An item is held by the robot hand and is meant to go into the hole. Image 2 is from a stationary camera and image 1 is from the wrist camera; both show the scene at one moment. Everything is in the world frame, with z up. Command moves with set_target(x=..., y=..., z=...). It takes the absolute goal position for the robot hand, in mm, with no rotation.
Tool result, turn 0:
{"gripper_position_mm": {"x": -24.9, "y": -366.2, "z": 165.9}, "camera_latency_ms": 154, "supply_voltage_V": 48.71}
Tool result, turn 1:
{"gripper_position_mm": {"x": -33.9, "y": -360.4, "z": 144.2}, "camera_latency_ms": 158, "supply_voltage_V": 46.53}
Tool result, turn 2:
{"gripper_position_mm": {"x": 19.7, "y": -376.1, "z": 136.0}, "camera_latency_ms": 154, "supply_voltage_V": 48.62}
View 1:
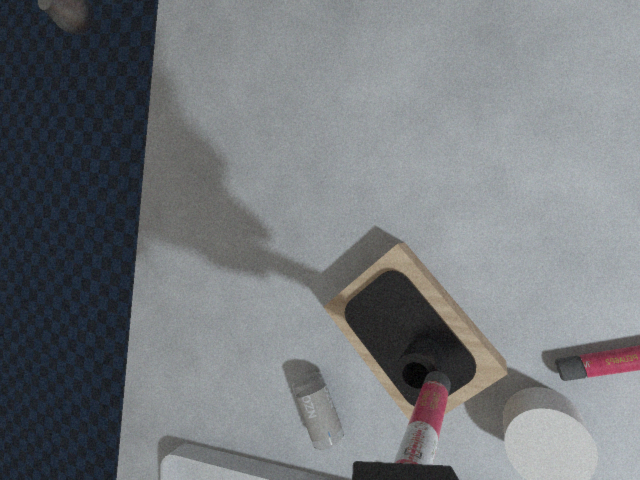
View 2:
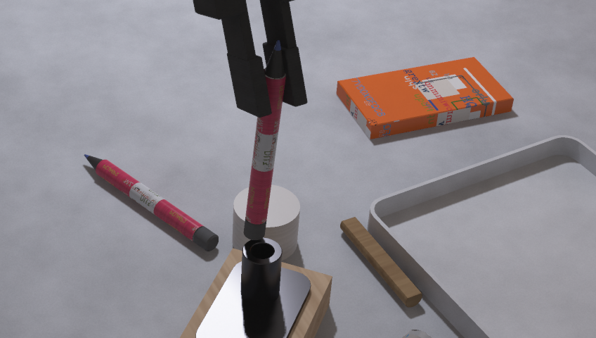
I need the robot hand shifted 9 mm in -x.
set_target(x=10.7, y=-376.1, z=136.0)

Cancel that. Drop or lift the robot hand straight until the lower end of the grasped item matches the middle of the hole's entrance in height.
set_target(x=19.7, y=-376.1, z=133.5)
